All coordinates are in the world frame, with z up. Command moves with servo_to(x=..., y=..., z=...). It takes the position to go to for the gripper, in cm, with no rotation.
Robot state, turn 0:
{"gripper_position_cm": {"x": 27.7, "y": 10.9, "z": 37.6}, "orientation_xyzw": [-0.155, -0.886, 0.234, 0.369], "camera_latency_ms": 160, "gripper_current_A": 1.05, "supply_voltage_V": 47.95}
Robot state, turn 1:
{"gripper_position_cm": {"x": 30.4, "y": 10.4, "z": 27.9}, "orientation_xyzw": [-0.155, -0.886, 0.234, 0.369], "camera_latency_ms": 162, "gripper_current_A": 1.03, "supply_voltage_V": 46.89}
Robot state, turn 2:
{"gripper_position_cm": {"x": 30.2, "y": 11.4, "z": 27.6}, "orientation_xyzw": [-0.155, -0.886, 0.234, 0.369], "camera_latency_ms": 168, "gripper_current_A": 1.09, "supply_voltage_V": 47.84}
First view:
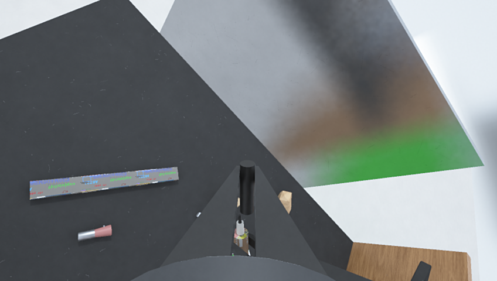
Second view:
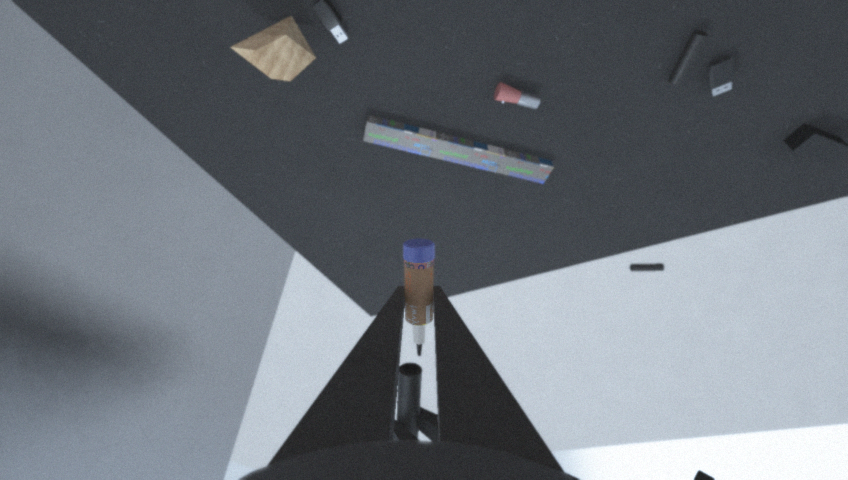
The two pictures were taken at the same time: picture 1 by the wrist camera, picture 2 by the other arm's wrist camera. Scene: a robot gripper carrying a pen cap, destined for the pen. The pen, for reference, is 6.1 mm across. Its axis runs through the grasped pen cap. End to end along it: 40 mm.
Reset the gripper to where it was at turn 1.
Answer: servo_to(x=30.4, y=10.4, z=27.9)
